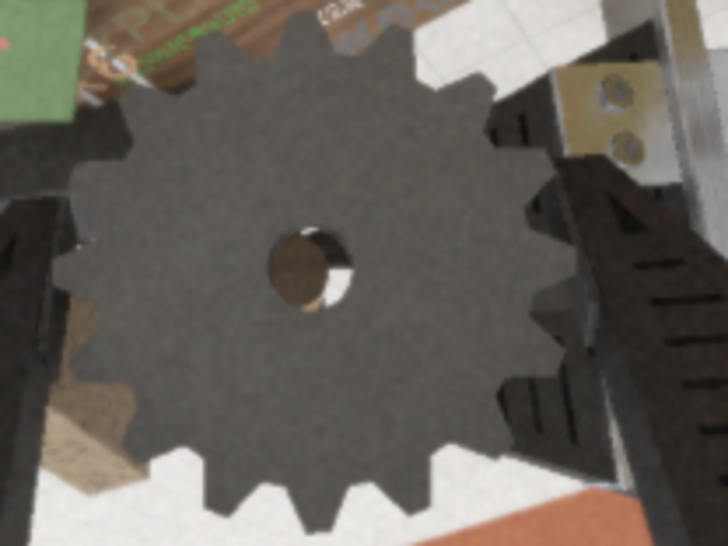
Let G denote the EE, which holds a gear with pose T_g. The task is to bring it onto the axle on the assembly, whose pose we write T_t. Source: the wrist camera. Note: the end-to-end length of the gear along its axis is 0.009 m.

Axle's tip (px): (293, 271)
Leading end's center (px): (311, 269)
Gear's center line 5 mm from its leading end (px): (310, 267)
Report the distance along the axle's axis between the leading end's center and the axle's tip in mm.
Unclear from nearly end-on: roughly 0 to 9 mm. A look from the side would settle it.
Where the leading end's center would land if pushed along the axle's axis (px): (309, 276)
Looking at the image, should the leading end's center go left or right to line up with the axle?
Left
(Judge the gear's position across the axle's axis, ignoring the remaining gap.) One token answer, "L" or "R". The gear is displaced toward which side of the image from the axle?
R
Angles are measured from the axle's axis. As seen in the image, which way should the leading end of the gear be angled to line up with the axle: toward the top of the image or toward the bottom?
bottom
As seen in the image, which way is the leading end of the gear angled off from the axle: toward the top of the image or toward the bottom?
top
